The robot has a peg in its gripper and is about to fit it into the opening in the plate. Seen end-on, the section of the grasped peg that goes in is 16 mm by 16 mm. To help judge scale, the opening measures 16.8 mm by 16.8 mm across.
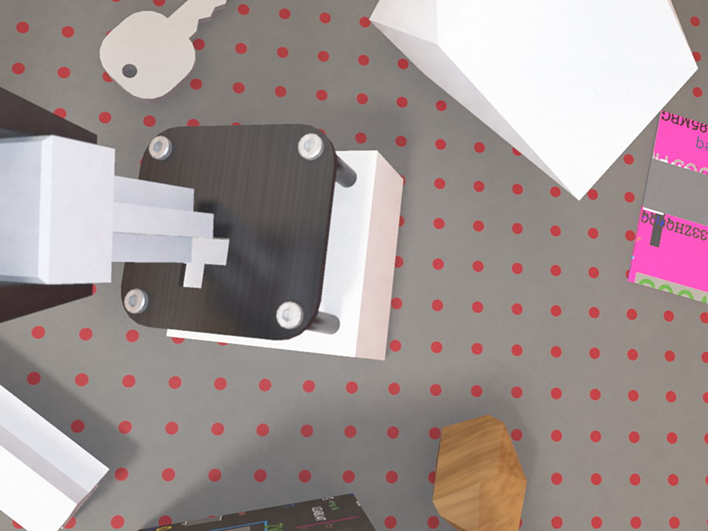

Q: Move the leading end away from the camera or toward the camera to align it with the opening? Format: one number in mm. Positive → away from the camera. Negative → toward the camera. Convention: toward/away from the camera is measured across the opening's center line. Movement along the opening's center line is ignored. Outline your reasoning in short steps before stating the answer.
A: Leading end at (185, 225), opening at (194, 249)
Gap along the axis ≈ 2.7 mm
Pushed straight in, it lands at (192, 228)
Its miss has a component of 9.8 px away from the camera
Scale that way ≈ 3.73 px/mm
Offset = 9.8 / 3.73 = 2.6 mm
=> -2.6
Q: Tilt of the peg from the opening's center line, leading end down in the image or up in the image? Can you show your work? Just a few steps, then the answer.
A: Leading end at (185, 225)
30 mm back along its center line: (76, 216)
If it were straight, that would be at (88, 188)
The difference has a component of 30.9 px down in the image
At about 5.6 px/mm, that's 30.9 / 5.6 = 5.5 mm
Its tail end leans asin(5.5 / 30) = 11° that way, so its leading end points up in the image
=> up
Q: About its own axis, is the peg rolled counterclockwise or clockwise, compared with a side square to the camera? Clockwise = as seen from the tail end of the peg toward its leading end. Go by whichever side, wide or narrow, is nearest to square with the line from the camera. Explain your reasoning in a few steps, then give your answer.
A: Across its leading end, its midline runs from (184, 258) to (186, 192)
Square to the camera, that would run from (182, 258) to (187, 192)
So it's rolled about 3° counterclockwise
=> counterclockwise
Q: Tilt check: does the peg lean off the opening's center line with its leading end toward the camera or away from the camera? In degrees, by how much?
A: toward, 2 deg
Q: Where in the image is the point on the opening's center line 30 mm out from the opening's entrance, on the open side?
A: (101, 218)
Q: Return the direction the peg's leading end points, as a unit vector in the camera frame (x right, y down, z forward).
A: [0.42, 0.00, 0.91]
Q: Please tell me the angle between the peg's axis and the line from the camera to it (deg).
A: 39 deg
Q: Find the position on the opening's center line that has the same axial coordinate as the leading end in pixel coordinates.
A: (187, 247)
